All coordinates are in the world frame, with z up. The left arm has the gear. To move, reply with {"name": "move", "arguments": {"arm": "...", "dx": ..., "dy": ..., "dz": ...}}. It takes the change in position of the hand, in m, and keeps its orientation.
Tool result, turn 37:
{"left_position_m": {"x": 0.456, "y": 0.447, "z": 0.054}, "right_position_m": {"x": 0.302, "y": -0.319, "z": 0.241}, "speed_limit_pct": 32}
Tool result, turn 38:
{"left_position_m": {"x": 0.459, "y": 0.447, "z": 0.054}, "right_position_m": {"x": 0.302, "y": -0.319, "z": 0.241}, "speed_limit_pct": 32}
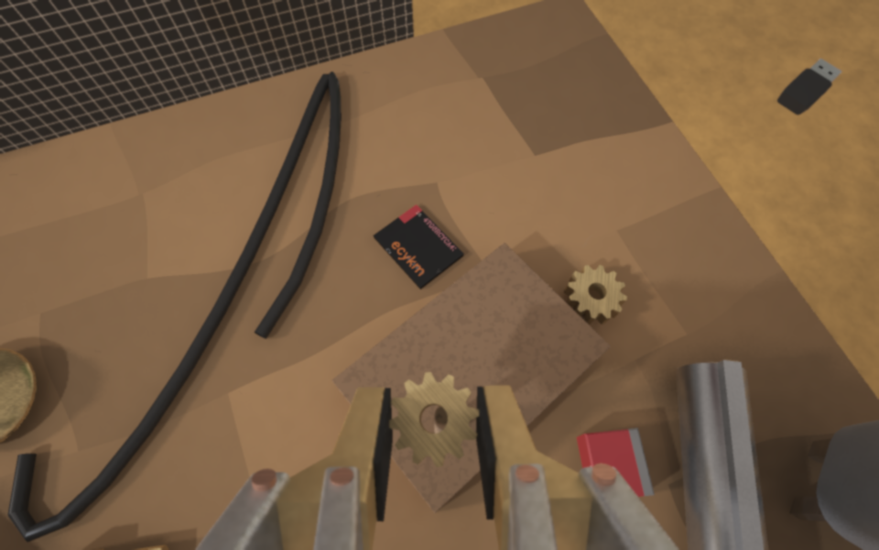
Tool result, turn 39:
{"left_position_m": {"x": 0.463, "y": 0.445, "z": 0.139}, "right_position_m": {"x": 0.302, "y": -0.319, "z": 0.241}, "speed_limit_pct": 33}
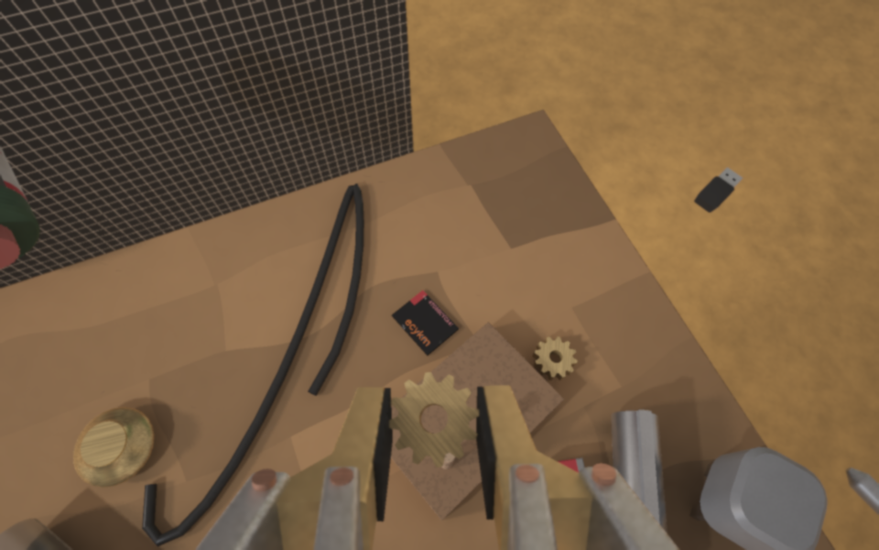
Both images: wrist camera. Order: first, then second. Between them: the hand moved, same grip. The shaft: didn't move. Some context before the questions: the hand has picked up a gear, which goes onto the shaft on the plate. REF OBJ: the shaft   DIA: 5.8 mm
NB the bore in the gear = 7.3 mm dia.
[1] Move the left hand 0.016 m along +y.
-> {"name": "move", "arguments": {"arm": "left", "dx": 0.000, "dy": 0.016, "dz": 0.000}}
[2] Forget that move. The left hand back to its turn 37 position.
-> {"name": "move", "arguments": {"arm": "left", "dx": -0.007, "dy": 0.002, "dz": -0.085}}
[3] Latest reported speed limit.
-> 33%
